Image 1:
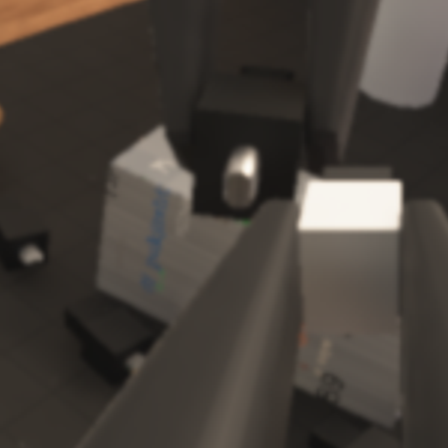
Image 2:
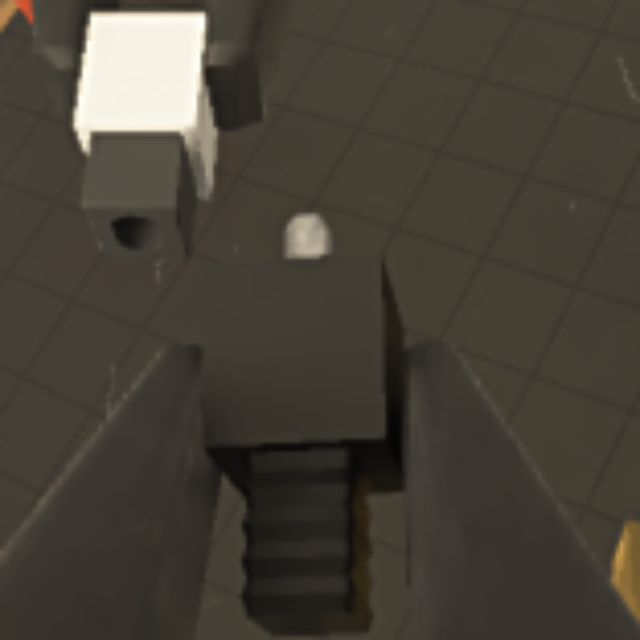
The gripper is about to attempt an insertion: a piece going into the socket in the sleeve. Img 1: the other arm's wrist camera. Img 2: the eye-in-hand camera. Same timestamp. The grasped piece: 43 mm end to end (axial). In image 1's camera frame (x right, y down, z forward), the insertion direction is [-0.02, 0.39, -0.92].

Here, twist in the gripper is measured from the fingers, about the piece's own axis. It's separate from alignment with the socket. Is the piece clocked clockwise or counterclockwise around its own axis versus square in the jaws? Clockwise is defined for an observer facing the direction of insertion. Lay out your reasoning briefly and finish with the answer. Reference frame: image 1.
Across its tip, its midline runs from (226, 188) to (250, 191)
Square in the fingers, that would run from (226, 189) to (250, 189)
So it's rolled about 8° counterclockwise
Answer: Counterclockwise

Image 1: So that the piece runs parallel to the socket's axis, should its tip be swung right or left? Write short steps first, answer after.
Tip at (238, 189)
30 mm back along its center line: (258, 121)
If it were straight, that would be at (264, 122)
The difference has a component of 6.2 px left
At about 5.24 px/mm, that's 6.2 / 5.24 = 1.2 mm
Its tail end leans asin(1.2 / 30) = 2° that way, so its tip points right
Answer: Left

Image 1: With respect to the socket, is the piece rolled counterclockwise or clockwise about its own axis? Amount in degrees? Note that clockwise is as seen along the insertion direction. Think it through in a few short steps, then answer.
Across its tip, its midline runs from (226, 188) to (250, 191)
Matched to the socket, that would run from (226, 189) to (250, 189)
So it's rolled about 8° counterclockwise
Answer: Counterclockwise, 8°

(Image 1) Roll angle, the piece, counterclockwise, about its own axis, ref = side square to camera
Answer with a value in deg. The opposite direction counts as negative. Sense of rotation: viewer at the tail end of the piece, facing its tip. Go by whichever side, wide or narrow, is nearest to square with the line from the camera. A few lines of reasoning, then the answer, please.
Across its tip, its midline runs from (226, 188) to (250, 191)
Square to the camera, that would run from (227, 186) to (249, 193)
So it's rolled about 11° clockwise
Answer: -11

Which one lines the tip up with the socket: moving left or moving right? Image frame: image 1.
Right

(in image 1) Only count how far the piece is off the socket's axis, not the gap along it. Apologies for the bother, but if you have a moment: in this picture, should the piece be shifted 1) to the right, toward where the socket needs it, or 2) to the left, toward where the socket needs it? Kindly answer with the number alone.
1

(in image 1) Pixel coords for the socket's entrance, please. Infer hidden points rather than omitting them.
(358, 206)

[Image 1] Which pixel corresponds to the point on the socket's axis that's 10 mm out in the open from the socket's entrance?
(361, 180)

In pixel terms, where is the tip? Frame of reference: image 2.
(310, 228)

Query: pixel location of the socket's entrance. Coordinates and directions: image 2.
(137, 234)

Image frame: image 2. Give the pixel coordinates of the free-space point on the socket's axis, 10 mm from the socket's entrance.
(129, 317)

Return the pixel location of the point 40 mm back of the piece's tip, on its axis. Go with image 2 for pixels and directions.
(309, 596)

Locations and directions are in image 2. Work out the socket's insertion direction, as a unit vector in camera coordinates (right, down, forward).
[0.04, -0.91, 0.42]

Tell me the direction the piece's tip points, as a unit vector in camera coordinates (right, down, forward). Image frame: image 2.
[0.00, -0.90, 0.43]

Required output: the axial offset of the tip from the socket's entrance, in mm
0.2 mm

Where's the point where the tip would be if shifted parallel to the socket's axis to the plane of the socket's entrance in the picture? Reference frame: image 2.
(310, 226)

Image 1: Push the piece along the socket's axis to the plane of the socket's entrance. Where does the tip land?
(238, 190)

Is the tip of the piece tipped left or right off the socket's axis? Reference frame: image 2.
Left

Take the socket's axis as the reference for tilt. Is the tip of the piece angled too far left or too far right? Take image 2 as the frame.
Too far left
